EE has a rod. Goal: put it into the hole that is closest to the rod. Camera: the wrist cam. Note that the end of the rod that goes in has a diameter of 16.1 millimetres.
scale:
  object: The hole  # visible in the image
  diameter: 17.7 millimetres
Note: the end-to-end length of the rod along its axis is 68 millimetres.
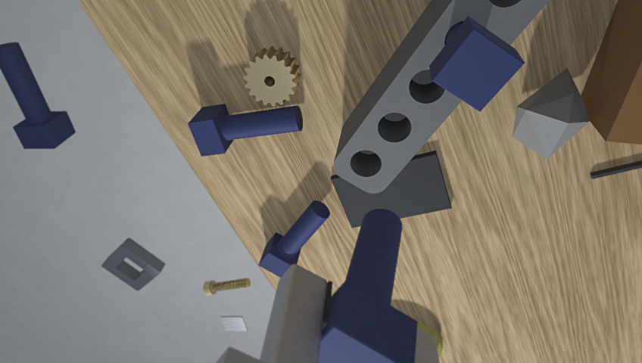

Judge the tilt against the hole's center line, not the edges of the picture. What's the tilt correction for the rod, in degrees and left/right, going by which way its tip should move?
5° left
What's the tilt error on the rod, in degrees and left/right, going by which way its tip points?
5° right
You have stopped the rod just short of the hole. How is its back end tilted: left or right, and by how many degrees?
Left, 5°
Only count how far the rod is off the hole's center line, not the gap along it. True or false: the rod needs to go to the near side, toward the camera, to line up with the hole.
True
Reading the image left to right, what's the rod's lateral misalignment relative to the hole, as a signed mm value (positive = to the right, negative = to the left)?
-4 mm
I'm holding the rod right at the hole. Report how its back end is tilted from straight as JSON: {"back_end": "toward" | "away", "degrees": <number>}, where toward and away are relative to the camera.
{"back_end": "toward", "degrees": 4}
